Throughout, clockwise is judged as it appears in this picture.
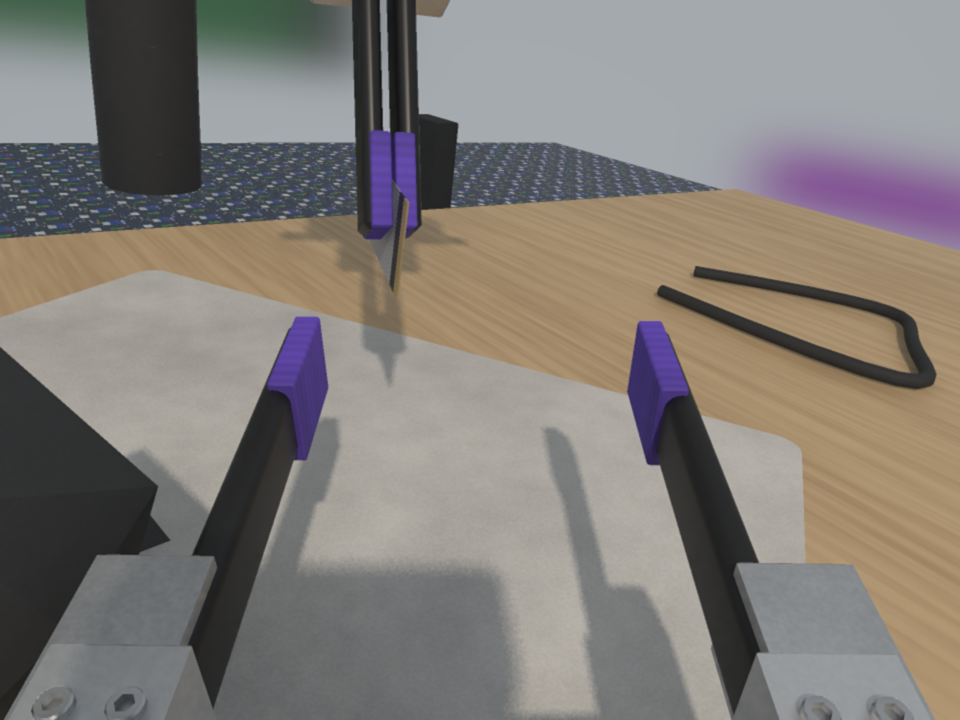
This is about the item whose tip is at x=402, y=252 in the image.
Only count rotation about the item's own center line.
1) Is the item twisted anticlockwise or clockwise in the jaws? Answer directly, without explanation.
clockwise
